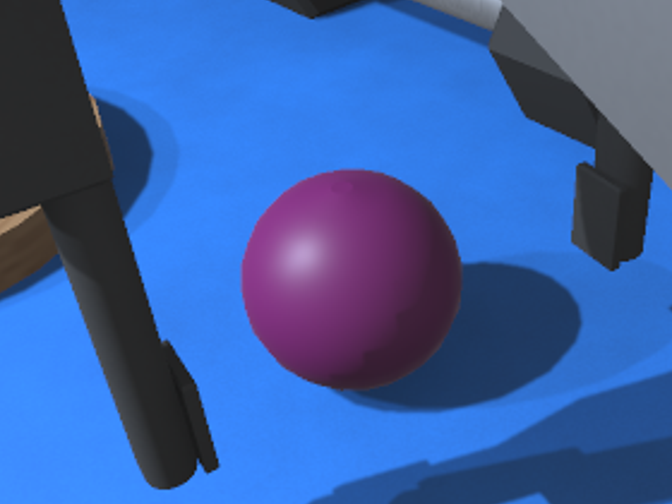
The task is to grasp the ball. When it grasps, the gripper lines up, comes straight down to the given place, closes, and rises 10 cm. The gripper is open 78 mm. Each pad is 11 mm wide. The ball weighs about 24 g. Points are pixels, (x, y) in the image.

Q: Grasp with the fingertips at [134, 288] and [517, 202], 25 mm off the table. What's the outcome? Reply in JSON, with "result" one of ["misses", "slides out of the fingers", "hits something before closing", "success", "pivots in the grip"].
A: {"result": "success"}
